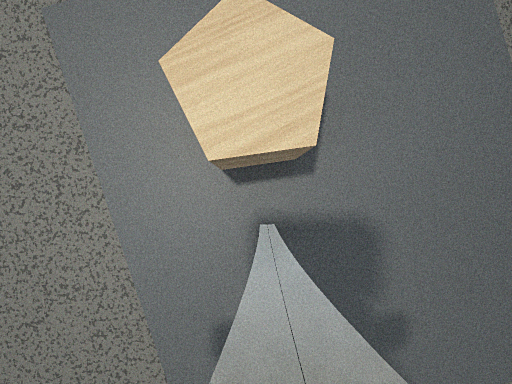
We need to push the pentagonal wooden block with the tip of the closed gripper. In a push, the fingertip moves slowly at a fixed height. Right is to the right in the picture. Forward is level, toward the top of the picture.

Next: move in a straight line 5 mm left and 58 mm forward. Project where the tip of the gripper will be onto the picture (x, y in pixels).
(259, 140)

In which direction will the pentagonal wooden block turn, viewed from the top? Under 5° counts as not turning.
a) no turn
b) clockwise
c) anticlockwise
a

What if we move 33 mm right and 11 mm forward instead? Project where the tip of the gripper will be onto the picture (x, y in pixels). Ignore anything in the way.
(318, 215)

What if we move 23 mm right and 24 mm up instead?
(316, 242)
